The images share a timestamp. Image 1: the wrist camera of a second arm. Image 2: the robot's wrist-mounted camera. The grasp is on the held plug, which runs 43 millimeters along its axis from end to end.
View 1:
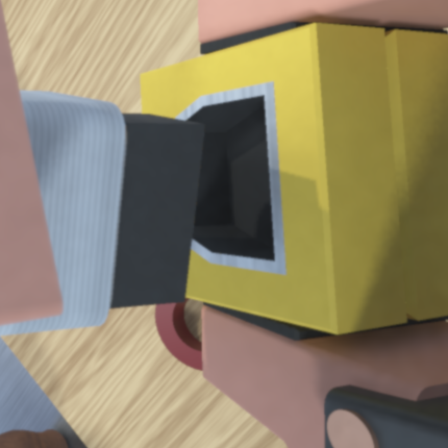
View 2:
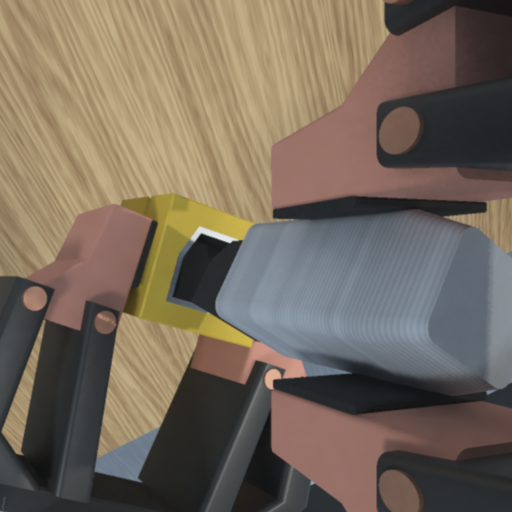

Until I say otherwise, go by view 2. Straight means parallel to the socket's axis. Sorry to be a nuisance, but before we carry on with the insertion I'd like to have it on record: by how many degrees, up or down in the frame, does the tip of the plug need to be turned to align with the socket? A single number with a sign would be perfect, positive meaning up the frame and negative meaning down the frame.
+3°
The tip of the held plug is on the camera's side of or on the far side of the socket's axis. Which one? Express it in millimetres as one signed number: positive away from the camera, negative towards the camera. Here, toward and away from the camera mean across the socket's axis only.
-1.8
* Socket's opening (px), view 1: [217, 178]
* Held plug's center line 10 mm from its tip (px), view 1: [63, 198]
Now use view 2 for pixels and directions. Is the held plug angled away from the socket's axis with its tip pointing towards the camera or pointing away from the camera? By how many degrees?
Towards, 1°
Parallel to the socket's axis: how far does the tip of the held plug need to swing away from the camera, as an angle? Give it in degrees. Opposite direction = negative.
1
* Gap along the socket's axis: 11.2 mm
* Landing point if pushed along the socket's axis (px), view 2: [206, 283]
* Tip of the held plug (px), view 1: [150, 196]
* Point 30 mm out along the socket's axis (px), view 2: [324, 288]
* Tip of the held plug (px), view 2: [238, 288]
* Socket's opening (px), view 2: [214, 273]
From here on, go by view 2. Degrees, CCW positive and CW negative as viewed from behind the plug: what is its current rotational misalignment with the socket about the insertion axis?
-13°
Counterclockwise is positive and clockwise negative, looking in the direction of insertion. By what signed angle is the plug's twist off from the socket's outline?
-13°
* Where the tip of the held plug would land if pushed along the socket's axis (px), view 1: [234, 192]
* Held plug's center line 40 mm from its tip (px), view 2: [455, 306]
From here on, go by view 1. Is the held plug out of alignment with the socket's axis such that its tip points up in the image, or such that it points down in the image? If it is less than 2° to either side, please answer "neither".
neither
